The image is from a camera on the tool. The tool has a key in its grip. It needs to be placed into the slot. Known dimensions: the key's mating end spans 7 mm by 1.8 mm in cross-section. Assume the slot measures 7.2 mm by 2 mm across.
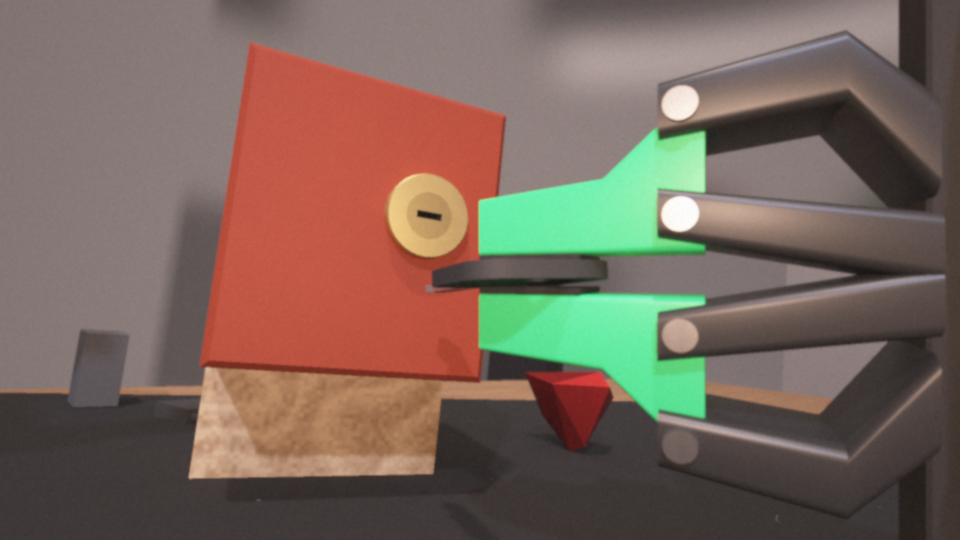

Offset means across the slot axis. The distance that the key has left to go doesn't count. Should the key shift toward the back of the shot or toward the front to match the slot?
Toward the back
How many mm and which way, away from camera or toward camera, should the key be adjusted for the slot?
9.0 mm away from the camera.
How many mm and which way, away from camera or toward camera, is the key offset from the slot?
9.0 mm toward the camera.
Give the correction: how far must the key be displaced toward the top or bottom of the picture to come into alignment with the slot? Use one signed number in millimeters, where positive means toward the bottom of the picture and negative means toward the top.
-18.8 mm
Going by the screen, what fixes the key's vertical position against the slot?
Bring it higher
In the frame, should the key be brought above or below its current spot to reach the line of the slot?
Above
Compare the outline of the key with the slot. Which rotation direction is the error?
Counterclockwise
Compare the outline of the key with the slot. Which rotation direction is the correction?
Clockwise
